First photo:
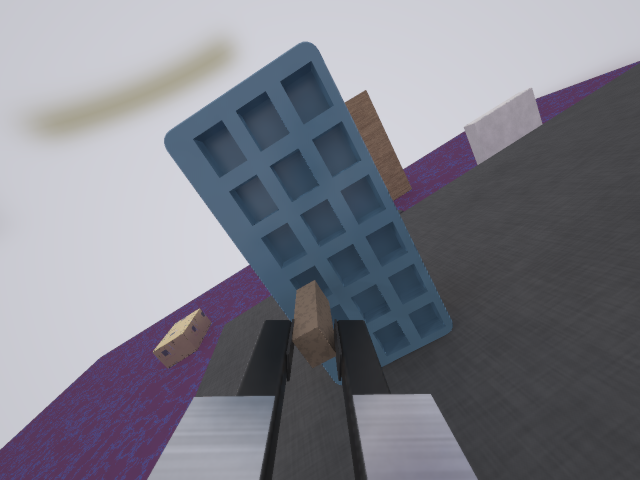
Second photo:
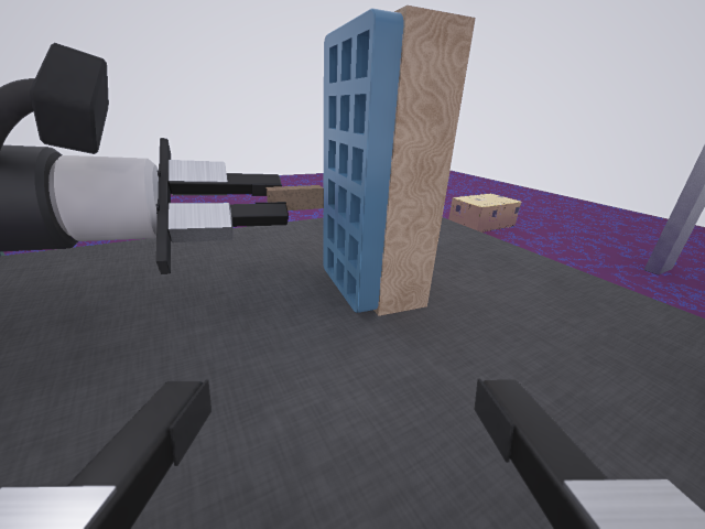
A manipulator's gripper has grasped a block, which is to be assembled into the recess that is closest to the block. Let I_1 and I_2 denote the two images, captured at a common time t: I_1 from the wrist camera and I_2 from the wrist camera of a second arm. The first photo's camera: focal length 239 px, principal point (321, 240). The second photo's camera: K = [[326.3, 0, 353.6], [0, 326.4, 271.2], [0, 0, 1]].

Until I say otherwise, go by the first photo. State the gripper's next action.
It's lined up and straight, so slide it straight in.
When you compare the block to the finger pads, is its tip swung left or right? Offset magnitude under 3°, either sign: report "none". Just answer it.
none
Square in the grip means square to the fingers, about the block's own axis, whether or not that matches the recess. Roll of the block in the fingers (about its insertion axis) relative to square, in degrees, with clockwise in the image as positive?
-31°
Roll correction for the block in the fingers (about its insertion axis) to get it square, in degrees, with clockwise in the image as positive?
31°
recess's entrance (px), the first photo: (311, 286)
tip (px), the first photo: (313, 295)
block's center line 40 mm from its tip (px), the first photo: (314, 339)
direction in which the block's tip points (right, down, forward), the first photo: [-0.05, -0.27, 0.96]
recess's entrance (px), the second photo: (331, 194)
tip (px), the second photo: (321, 196)
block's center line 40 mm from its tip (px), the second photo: (275, 199)
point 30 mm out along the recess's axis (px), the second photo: (297, 195)
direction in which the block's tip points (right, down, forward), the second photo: [0.93, -0.13, 0.35]
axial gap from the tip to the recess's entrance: 9 mm
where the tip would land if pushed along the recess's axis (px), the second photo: (331, 196)
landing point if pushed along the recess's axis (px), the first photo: (312, 289)
